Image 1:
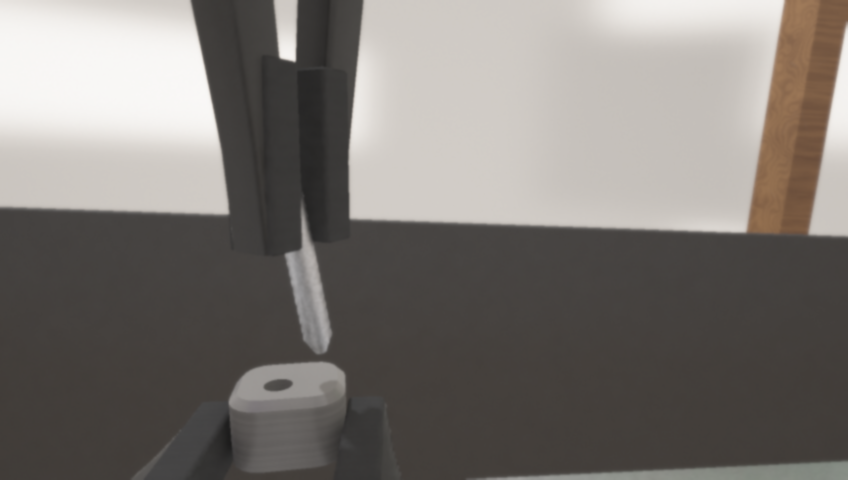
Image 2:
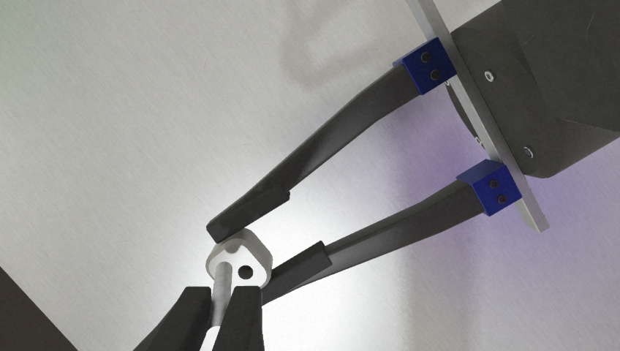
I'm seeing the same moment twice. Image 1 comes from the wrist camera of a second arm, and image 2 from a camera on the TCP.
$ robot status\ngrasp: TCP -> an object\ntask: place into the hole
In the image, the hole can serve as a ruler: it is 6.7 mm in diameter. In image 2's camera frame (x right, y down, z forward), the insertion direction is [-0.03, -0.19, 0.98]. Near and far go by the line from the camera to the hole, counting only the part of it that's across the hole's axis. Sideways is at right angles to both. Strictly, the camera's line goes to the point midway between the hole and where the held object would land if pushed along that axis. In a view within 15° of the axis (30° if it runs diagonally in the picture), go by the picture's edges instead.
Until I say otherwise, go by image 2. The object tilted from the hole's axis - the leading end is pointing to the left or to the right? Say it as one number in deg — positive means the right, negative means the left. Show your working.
Leading end at (224, 264)
30 mm back along its center line: (220, 308)
If it were straight, that would be at (207, 302)
The difference has a component of 13.9 px to the right
At about 3.03 px/mm, that's 13.9 / 3.03 = 4.6 mm
Its rear end leans asin(4.6 / 30) = 9° that way, so its leading end points to the left
Answer: -9
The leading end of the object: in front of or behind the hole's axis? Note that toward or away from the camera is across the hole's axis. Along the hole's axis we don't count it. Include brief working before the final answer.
Image 2: leading end at (224, 264), hole at (245, 272)
Image 1: leading end at (321, 351), hole at (278, 385)
Let g be the gap along the axis, d the offset away from image 2's camera, and s the offset to the right in image 2
s ≈ -9.4 mm
In image 2 it looks -0.9 mm out along the axis: 0.44 g + 0.89 d + 0.05 s = -0.9
In image 1 it looks 6.3 mm out along the axis: 0.91 g + 0.37 d - 0.16 s = 6.3
Solving: g = 6.8 mm, d = -3.9 mm
Answer: in front
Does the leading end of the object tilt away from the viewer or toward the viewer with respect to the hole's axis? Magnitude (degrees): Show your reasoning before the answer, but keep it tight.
If it were straight, the object would be seen about 26° from end-on
It's seen about 29° from end-on
Its rear end leans 29 - 26 = 3° away from the viewer, so its leading end points toward the viewer
Answer: toward, 3 degrees
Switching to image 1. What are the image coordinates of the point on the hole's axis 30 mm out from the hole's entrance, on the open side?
(271, 258)
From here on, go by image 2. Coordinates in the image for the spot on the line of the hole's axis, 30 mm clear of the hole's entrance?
(234, 310)
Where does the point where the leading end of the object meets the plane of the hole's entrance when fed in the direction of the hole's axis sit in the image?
(227, 257)
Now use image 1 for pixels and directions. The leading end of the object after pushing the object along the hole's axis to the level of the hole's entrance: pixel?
(322, 379)
